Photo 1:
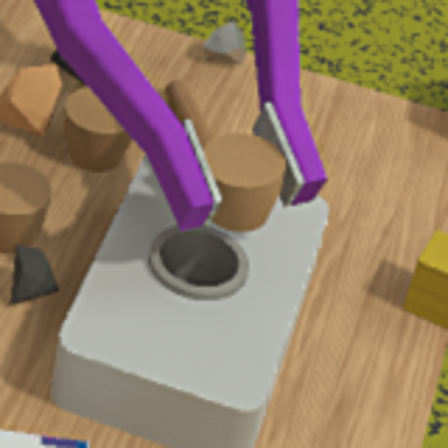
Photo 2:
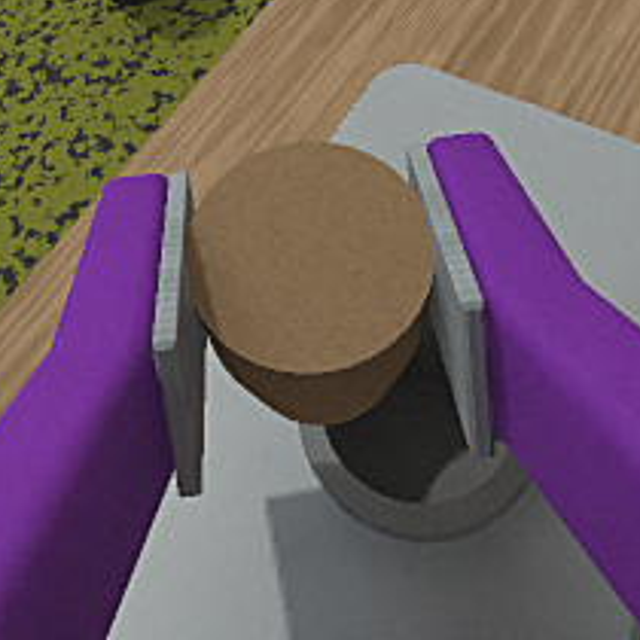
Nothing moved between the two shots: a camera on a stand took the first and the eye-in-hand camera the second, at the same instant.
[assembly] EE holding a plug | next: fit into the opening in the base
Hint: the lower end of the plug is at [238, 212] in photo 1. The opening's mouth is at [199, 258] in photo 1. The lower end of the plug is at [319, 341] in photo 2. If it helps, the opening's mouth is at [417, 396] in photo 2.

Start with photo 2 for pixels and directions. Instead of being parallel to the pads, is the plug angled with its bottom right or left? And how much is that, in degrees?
0°
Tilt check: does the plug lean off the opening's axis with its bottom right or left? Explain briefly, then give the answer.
Bottom at [319, 341]
20 mm back along its center line: [310, 264]
If it were straight, that would be at [297, 257]
The difference has a component of 11.6 px right
At about 8.35 px/mm, that's 11.6 / 8.35 = 1.4 mm
Its rear end leans asin(1.4 / 20) = 4° that way, so its bottom points left
Final answer: Left
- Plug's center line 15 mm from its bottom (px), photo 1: [241, 179]
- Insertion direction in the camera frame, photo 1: [-0.07, 0.82, 0.57]
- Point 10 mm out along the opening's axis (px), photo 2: [412, 361]
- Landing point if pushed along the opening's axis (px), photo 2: [338, 410]
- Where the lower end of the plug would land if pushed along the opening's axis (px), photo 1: [229, 252]
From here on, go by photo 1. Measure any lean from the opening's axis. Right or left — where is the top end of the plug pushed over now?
It is pushed over to the left.
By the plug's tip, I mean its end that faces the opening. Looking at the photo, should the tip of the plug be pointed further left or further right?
It should be pointed further left.
